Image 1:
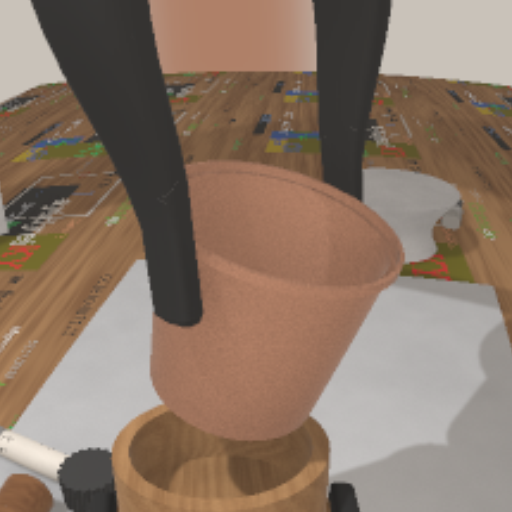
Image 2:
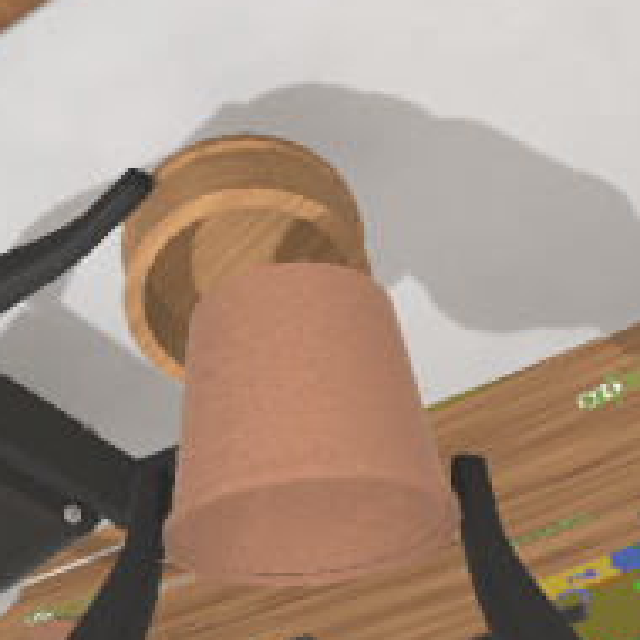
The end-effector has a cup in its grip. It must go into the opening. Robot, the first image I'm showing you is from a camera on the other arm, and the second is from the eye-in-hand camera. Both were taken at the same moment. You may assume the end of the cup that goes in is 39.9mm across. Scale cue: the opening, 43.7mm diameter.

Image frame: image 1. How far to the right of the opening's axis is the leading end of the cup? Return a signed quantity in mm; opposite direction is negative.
+3.6
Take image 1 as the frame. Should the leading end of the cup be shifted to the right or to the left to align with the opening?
left
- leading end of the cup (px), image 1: (233, 378)
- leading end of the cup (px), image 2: (292, 325)
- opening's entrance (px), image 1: (220, 443)
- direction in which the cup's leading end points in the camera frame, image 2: [-0.07, -0.83, 0.55]
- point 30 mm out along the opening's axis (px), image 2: (258, 392)
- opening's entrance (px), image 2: (248, 300)
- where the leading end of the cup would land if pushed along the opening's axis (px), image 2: (285, 288)
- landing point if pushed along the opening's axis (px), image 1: (234, 427)
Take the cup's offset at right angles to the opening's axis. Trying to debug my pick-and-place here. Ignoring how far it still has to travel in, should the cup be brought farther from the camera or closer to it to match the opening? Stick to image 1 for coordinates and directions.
Closer
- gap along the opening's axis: 13.5 mm
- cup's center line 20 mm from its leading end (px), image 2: (301, 416)
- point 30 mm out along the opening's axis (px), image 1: (215, 325)
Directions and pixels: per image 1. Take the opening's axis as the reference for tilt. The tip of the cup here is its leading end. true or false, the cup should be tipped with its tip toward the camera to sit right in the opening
true
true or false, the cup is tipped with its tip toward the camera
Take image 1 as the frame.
false
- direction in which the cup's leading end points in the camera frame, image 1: [-0.19, 0.70, 0.69]
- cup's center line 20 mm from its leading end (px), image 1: (253, 311)
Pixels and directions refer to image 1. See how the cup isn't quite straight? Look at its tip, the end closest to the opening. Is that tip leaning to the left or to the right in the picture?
Left
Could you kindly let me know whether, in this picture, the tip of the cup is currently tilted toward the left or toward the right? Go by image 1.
The tip is tilted toward the left.
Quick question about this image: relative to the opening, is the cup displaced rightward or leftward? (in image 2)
It's displaced rightward.
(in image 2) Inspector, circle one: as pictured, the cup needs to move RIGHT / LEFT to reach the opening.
Left
